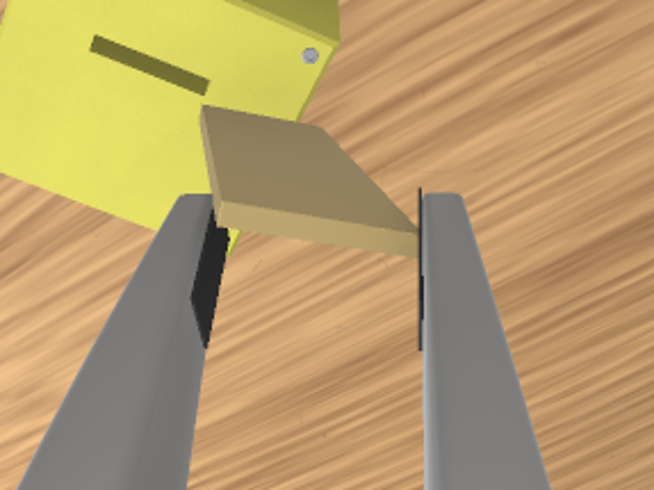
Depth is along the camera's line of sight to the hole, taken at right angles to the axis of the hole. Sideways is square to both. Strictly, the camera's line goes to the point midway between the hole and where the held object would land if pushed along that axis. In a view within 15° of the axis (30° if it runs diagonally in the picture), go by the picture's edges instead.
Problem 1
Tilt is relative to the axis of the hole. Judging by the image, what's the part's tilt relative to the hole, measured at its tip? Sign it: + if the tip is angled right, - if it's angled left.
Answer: -4°
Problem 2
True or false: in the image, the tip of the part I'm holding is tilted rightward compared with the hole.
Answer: False
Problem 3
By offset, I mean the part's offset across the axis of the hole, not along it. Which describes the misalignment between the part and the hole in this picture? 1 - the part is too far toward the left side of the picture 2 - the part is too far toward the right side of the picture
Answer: 2
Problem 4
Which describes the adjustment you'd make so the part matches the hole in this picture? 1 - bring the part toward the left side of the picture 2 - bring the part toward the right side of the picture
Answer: 1
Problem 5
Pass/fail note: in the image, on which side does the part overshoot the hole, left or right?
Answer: Right
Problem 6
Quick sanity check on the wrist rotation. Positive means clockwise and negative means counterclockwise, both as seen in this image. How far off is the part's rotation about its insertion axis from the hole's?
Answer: -11°
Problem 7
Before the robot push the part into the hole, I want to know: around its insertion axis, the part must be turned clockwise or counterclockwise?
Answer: Clockwise
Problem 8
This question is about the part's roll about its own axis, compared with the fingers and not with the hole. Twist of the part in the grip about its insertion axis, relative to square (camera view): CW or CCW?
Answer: CW
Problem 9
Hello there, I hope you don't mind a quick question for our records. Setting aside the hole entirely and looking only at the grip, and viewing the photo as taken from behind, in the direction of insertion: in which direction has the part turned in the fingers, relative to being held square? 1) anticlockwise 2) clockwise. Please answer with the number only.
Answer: 2
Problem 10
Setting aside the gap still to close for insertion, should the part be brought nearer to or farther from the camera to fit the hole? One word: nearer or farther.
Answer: nearer
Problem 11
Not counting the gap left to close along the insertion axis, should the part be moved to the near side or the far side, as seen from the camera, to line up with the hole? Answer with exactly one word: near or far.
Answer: near
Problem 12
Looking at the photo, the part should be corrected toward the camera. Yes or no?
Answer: Yes
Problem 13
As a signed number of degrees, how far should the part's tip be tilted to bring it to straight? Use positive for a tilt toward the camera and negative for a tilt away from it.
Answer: +20°
